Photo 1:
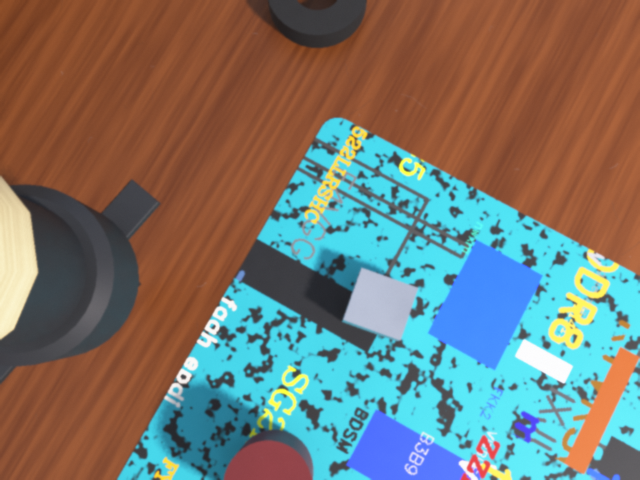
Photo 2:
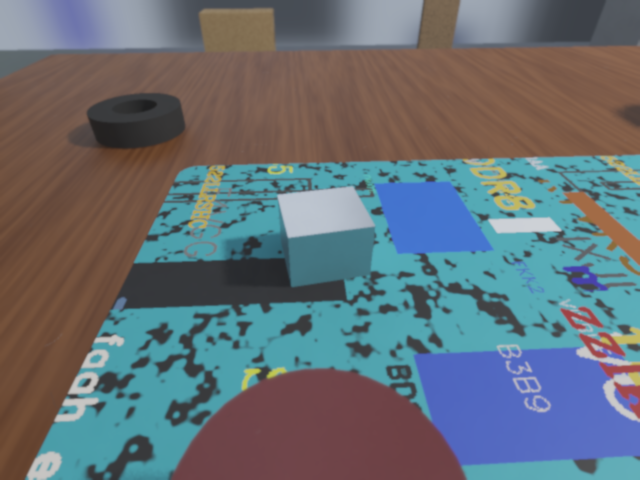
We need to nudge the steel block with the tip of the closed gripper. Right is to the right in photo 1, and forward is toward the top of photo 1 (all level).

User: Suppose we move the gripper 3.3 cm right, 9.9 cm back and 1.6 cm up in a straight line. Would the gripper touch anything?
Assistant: No
